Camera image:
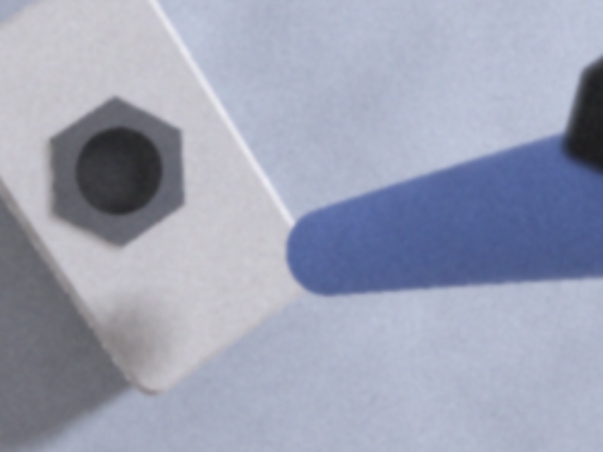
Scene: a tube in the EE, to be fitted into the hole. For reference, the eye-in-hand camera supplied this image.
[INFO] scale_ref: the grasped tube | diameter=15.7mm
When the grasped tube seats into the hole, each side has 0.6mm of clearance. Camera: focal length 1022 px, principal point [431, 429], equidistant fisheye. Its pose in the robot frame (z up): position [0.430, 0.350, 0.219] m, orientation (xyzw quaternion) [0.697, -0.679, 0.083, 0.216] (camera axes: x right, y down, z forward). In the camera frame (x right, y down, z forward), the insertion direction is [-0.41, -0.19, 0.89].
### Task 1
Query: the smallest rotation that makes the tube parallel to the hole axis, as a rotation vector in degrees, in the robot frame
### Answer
[0, -5, 0]

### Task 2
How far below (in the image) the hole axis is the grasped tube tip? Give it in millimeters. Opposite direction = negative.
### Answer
16.1

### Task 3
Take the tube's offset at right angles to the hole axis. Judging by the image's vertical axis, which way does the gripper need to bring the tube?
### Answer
Up

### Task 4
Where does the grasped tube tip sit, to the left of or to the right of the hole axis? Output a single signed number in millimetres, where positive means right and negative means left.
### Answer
33.9

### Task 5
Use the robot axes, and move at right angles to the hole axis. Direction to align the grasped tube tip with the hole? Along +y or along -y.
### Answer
+y

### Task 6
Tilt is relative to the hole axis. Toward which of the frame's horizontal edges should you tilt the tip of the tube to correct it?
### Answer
Toward the top edge

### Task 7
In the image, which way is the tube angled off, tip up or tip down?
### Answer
Tip down

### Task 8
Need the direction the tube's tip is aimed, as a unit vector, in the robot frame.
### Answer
[-0.09, 0.01, -1.00]

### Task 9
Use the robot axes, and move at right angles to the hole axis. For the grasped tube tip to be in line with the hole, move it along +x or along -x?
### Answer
+x

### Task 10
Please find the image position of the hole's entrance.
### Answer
[119, 171]

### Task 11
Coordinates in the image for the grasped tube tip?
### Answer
[328, 252]

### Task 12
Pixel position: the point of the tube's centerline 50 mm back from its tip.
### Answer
[451, 227]

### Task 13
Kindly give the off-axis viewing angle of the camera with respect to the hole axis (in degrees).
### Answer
7 degrees

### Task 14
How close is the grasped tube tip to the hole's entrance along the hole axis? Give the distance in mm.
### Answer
Can't tell exactly from nearly end-on: roughly 14 to 35 mm. A look from the side would settle it.

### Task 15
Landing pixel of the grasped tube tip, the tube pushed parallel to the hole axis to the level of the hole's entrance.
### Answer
[290, 249]
